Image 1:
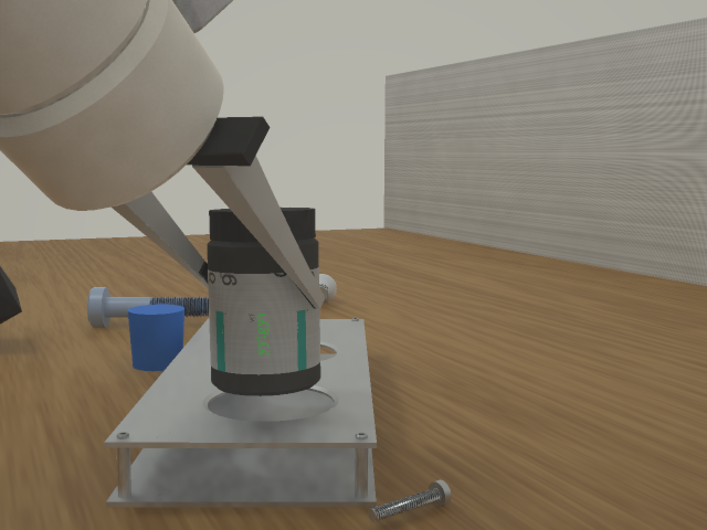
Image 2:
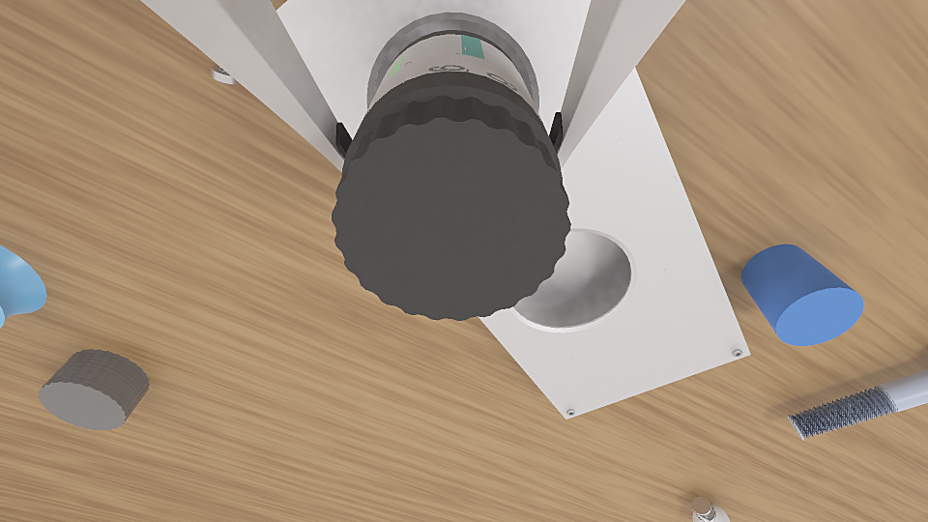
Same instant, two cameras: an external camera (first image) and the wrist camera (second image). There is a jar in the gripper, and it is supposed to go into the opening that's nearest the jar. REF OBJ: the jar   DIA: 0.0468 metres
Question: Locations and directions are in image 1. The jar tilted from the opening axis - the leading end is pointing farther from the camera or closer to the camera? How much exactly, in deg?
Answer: Closer, 1°
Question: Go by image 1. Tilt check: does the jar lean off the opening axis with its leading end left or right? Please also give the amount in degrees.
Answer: Right, 1°
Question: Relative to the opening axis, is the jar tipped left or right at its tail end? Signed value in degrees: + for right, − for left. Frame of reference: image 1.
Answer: -1
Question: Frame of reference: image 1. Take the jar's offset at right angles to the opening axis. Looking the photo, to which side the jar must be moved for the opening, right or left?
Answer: Right
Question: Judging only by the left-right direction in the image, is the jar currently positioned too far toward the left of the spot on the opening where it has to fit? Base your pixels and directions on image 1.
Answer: Yes
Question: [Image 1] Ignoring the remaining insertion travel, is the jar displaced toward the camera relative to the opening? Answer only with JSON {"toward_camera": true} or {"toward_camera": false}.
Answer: {"toward_camera": true}
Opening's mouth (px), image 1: (271, 400)
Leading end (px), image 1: (266, 383)
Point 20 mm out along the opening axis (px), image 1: (270, 354)
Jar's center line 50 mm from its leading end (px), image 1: (263, 267)
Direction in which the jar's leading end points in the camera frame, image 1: [0.01, 0.99, 0.11]
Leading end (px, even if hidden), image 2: (453, 109)
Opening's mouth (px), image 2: (453, 110)
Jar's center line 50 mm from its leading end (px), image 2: (452, 177)
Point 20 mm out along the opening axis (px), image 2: (451, 130)
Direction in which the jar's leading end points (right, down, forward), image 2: [-0.02, -0.59, 0.80]
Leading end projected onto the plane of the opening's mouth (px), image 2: (454, 101)
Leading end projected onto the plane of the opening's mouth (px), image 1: (266, 401)
